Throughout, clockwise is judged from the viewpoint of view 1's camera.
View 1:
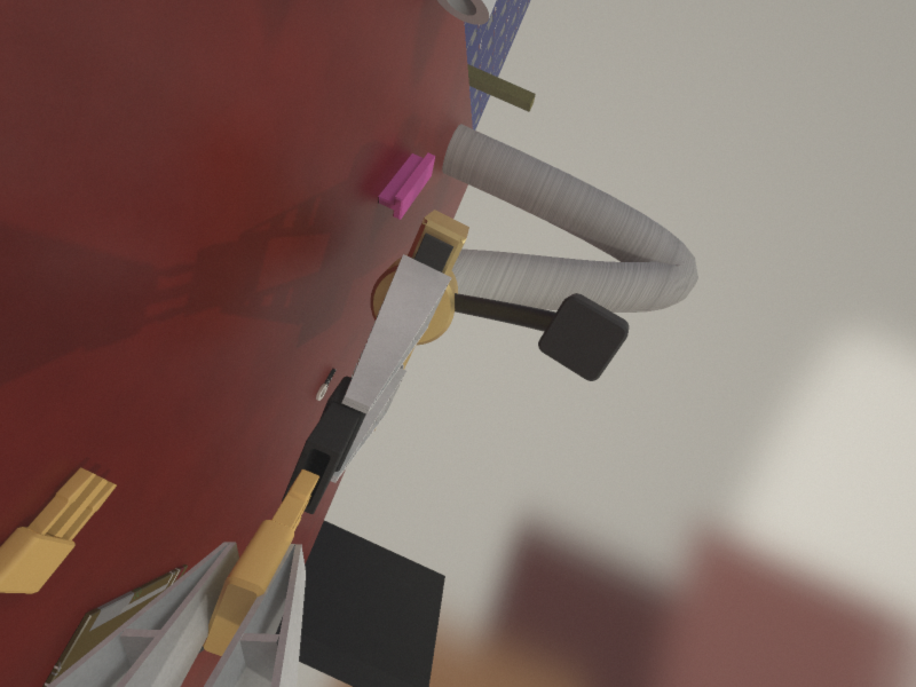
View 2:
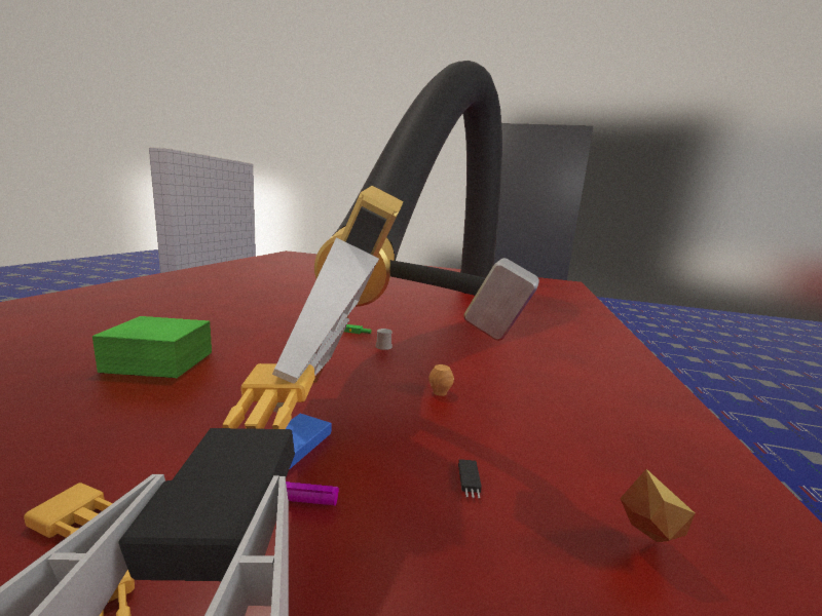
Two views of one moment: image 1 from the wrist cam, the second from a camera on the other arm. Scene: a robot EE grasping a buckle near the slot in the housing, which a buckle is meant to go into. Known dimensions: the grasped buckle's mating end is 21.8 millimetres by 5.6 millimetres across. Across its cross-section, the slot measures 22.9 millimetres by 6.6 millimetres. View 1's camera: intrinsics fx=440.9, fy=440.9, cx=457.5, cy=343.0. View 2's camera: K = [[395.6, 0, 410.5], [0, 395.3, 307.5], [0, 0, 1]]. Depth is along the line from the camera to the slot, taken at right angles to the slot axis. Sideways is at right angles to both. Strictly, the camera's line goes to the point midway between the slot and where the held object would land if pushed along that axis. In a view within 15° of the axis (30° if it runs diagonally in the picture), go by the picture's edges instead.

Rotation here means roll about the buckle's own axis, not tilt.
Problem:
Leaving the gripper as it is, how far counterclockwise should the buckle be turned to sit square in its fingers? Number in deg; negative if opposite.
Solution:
+26
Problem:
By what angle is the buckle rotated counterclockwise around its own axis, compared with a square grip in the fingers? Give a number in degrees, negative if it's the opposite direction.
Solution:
-26
